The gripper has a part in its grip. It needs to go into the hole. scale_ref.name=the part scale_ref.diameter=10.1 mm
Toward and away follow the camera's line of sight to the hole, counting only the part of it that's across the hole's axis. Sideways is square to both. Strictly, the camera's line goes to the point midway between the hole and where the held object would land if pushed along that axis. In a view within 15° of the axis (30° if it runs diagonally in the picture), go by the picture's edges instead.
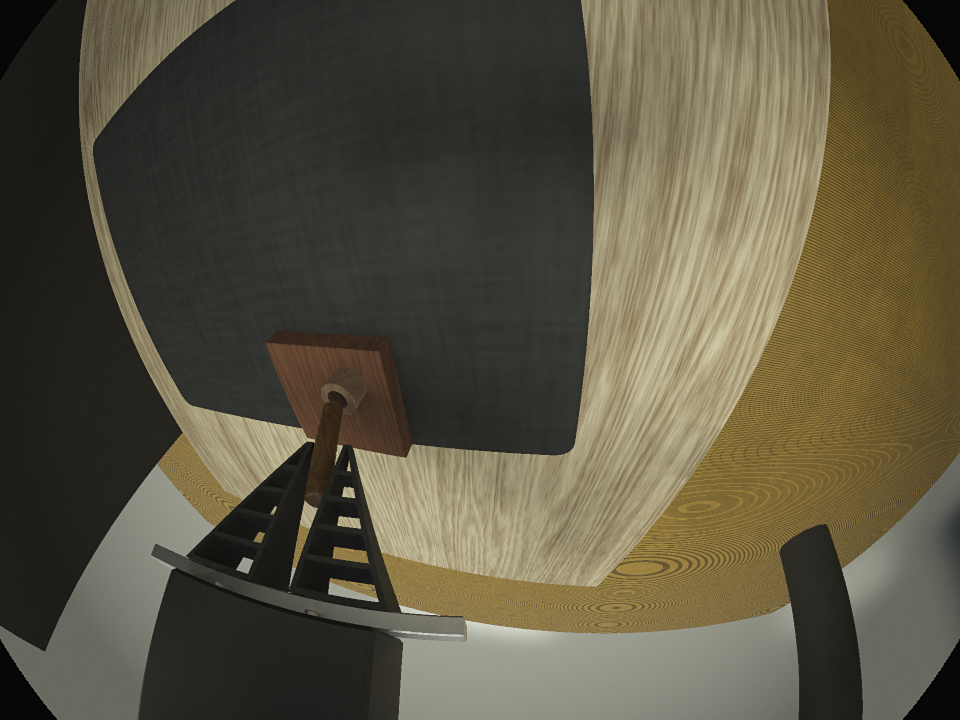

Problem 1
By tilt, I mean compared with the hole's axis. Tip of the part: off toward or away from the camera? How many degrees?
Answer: Away, 16°

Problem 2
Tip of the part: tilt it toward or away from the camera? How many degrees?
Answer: Toward, 16°

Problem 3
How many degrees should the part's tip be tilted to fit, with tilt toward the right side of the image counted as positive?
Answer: 15°

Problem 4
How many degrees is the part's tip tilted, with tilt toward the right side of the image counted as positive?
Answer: -15°

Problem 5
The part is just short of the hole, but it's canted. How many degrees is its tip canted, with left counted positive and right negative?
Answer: +15°
